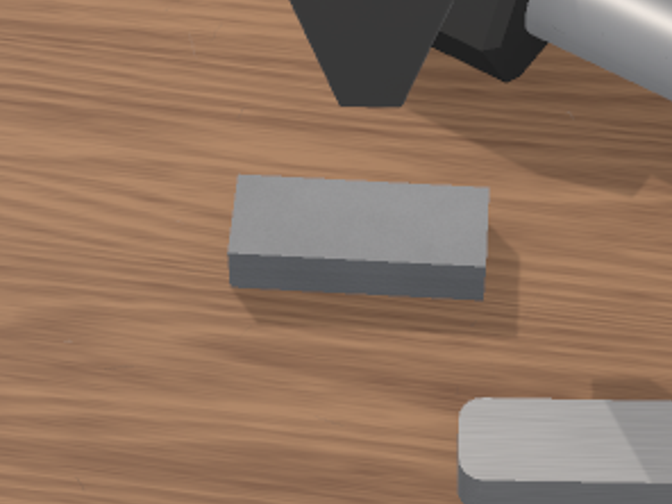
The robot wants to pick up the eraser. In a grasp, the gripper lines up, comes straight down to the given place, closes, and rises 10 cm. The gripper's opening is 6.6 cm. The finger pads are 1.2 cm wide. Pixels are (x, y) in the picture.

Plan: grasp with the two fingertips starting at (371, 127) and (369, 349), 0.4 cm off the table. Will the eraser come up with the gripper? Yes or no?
Yes
